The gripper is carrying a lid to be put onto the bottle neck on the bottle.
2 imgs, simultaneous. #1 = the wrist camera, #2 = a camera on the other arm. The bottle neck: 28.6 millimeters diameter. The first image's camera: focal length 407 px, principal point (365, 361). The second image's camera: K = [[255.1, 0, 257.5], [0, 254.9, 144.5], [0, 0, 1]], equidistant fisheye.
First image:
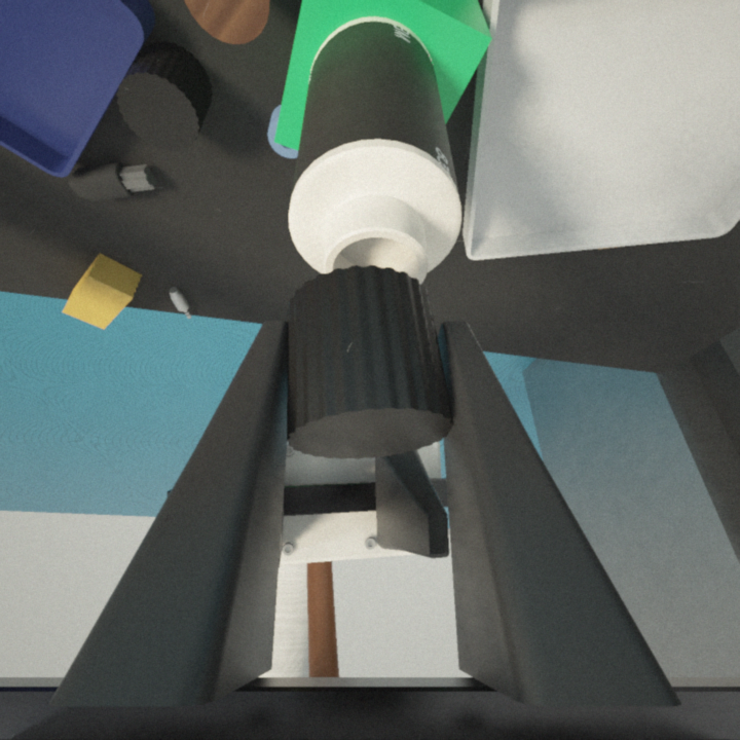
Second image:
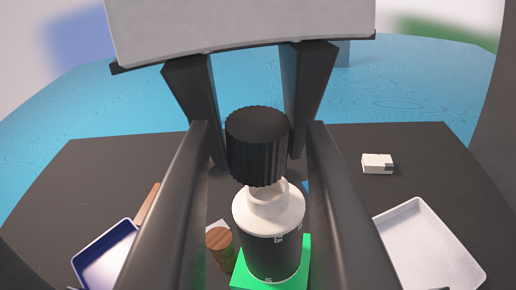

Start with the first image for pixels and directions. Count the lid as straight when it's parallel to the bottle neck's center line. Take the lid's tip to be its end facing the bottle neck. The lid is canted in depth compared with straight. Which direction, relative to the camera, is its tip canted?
Toward the camera
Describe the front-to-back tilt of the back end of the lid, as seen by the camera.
Leaning away from the camera
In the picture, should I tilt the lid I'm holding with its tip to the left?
No
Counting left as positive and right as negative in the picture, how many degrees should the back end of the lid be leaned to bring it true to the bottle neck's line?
5°
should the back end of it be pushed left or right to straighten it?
left
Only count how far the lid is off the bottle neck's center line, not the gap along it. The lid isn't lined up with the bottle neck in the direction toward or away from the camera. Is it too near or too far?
Too near
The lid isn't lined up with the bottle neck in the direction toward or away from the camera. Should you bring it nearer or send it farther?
Farther
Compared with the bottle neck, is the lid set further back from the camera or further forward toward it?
Further forward
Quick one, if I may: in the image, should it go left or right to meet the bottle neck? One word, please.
right
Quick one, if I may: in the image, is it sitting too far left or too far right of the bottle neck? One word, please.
left
